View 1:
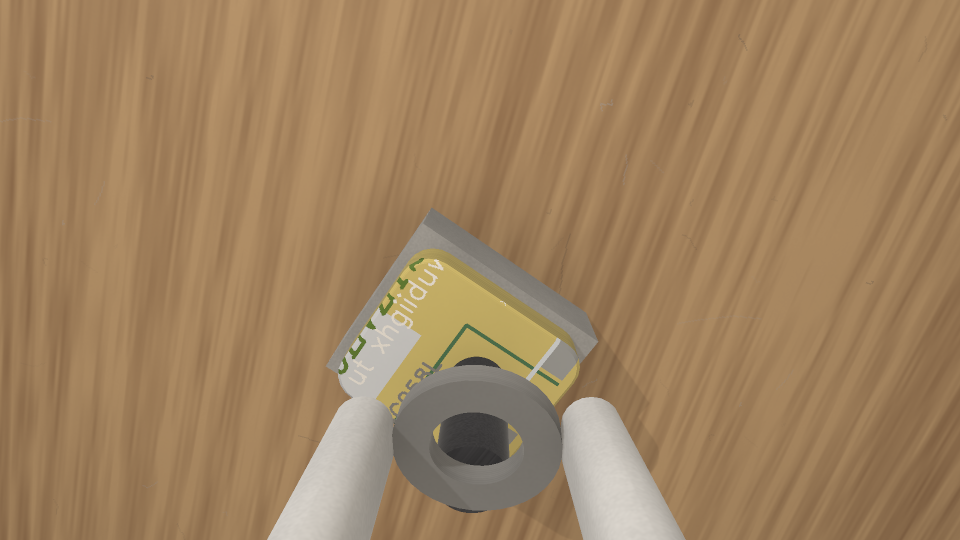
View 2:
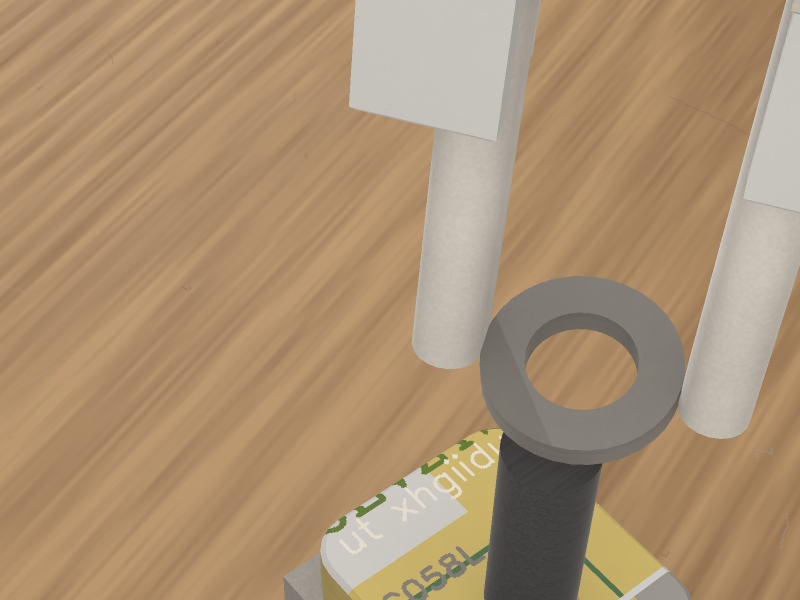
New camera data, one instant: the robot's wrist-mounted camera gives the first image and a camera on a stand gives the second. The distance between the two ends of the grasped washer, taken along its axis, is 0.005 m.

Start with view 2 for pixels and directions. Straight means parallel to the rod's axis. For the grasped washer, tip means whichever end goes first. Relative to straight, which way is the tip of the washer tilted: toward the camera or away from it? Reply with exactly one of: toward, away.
away

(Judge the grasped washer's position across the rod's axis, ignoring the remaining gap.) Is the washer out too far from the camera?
Yes

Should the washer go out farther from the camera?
No

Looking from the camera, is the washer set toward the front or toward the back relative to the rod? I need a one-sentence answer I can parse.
It is set toward the back.

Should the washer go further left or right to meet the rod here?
left

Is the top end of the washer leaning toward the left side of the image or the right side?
Left side

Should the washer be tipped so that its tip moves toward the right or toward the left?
Its tip should move toward the left.
